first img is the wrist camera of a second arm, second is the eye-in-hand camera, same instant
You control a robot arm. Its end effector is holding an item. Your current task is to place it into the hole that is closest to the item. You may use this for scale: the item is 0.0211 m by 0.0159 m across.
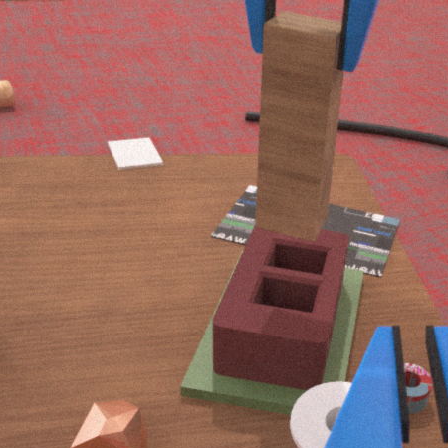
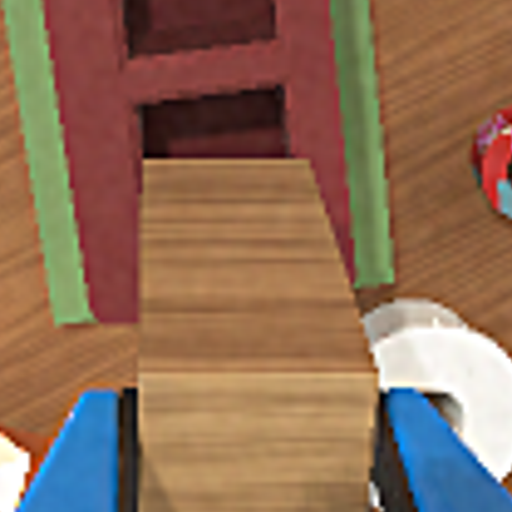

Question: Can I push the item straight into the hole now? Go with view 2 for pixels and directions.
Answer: Not yet. Turn the item 7° anticlockwise, as seen from its rear end. Then guide it straight in.
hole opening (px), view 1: (287, 291)
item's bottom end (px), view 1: (291, 223)
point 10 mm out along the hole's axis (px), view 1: (288, 270)
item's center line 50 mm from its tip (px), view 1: (302, 84)
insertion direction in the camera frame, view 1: [-0.12, 0.80, 0.59]
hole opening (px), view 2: (216, 152)
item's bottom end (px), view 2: (224, 217)
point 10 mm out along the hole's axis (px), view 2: (219, 172)
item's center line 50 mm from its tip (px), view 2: (246, 375)
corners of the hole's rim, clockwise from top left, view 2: (134, 106), (284, 87), (296, 197), (150, 216)
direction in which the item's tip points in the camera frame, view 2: [0.03, -0.33, 0.94]
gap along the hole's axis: 30 mm
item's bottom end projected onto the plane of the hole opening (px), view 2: (214, 150)
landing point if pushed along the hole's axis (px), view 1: (286, 290)
